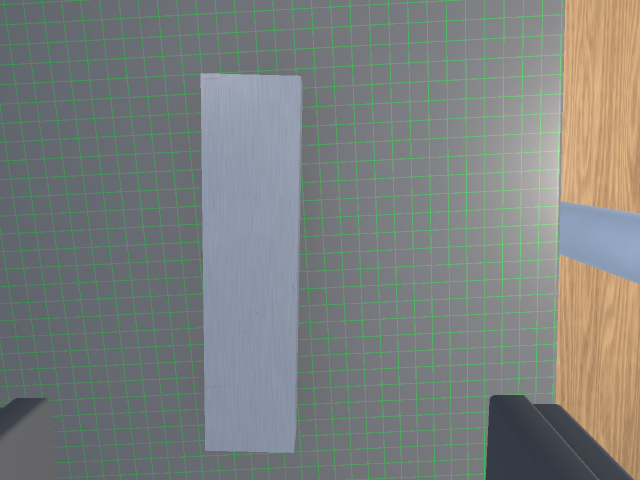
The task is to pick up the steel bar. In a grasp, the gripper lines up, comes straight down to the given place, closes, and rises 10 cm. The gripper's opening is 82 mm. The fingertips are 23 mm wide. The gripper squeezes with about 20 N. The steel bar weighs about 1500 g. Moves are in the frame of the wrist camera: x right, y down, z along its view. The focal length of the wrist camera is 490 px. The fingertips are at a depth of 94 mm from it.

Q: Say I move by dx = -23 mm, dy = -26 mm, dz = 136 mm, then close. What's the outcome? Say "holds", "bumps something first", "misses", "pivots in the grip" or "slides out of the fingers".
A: misses
